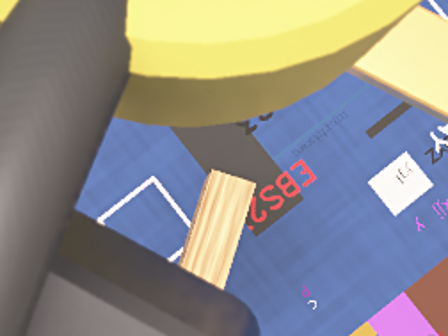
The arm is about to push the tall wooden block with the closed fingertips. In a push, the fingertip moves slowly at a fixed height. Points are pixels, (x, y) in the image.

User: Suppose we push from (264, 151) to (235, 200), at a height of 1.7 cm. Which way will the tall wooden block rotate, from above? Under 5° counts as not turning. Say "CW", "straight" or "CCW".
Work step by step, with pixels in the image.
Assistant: In the image, it goes mostly down.
The center of mass is at (208, 246).
The push's line passes through the center of mass.
Pushing down, through the center of mass, slides it with almost no turn.
Answer: straight
